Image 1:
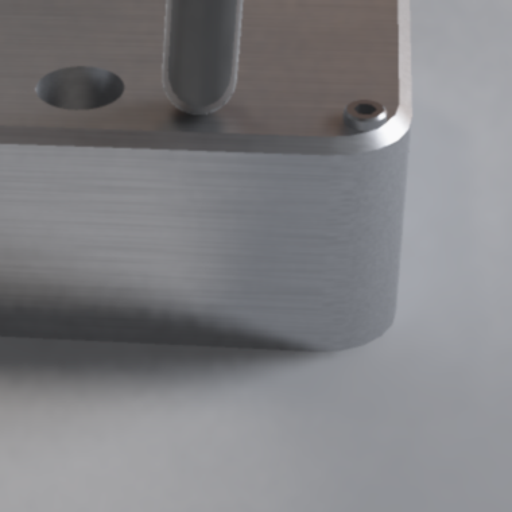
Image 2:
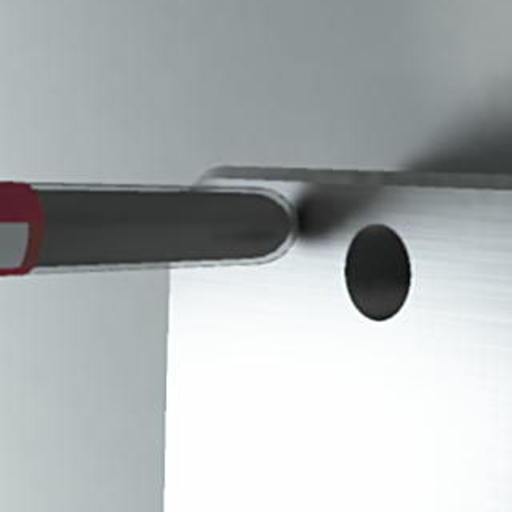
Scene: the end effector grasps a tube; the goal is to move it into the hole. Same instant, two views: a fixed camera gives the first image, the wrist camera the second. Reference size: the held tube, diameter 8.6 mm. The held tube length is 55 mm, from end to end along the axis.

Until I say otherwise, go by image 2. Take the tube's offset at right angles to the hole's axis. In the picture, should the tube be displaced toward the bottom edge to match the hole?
Yes
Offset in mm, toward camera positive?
-14 mm
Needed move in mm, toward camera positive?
14 mm
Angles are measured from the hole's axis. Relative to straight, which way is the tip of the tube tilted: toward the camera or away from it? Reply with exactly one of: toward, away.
toward
